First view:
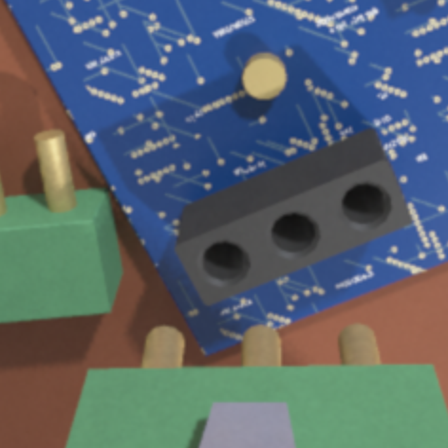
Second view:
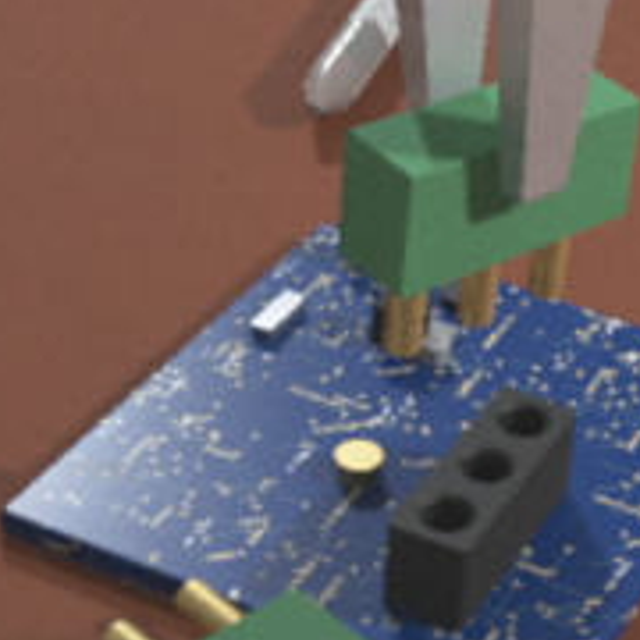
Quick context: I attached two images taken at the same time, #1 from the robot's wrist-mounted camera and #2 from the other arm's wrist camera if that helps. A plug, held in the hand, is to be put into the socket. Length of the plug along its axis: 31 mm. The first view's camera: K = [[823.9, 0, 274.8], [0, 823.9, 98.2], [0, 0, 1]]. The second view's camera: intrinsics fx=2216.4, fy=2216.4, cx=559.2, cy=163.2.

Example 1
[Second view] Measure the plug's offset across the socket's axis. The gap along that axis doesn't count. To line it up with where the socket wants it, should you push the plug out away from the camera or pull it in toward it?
Push out

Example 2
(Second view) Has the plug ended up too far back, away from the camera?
No

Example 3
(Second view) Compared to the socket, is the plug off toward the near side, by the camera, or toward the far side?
Toward the near side, 3.8 mm.

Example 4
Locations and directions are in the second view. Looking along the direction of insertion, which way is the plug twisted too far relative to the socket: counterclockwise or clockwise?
clockwise

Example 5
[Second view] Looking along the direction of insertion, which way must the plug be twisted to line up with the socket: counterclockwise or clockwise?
counterclockwise

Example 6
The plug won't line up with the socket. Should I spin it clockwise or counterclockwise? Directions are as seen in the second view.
Spin it 24° counterclockwise.

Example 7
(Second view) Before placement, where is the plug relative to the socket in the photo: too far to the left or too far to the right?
It's too far to the left.
